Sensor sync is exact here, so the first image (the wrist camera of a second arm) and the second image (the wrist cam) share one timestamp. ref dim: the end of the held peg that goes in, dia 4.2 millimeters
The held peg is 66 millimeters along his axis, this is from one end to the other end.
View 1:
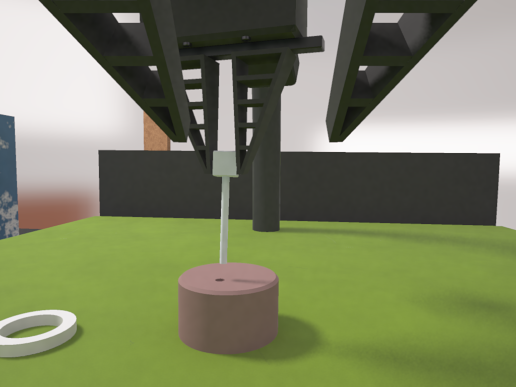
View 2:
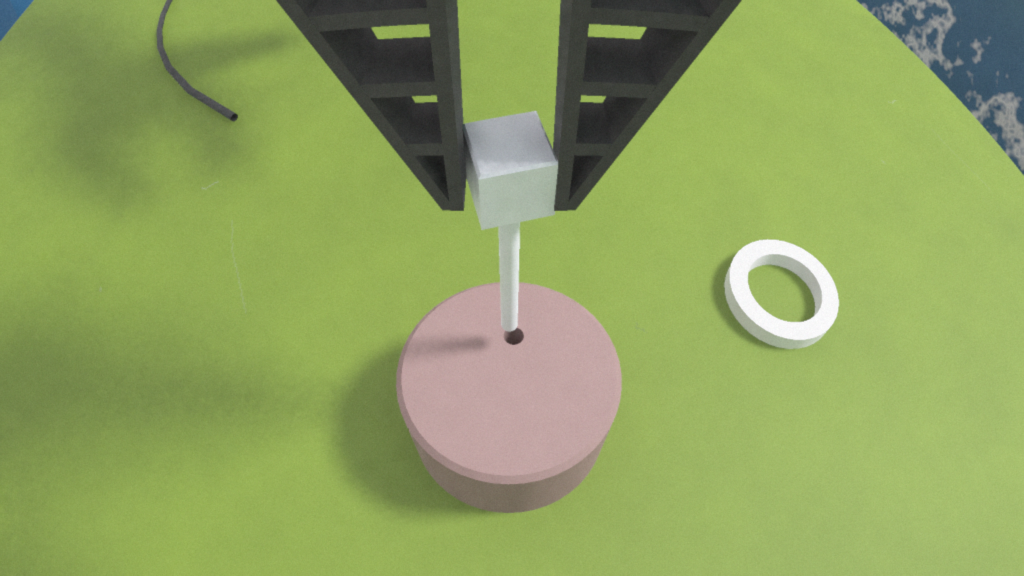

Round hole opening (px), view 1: (219, 280)
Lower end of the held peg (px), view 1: (223, 263)
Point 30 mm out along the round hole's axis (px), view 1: (220, 229)
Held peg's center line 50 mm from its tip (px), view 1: (225, 178)
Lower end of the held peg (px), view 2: (509, 324)
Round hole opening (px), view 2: (513, 335)
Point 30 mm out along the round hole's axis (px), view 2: (514, 270)
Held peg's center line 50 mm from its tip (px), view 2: (509, 200)
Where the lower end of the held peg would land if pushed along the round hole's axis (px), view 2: (509, 342)
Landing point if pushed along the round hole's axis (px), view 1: (223, 279)
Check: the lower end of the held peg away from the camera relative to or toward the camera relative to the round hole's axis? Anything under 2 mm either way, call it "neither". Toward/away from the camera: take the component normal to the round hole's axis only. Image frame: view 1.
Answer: neither
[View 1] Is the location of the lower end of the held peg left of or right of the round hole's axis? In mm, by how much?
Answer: Right, 2 mm
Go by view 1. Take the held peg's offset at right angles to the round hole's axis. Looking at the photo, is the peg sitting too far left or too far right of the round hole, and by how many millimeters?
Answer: Too far right, 2 mm
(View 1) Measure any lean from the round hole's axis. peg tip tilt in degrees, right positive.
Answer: -2
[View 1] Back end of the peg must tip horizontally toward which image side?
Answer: Left
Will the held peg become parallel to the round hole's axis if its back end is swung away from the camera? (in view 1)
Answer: No
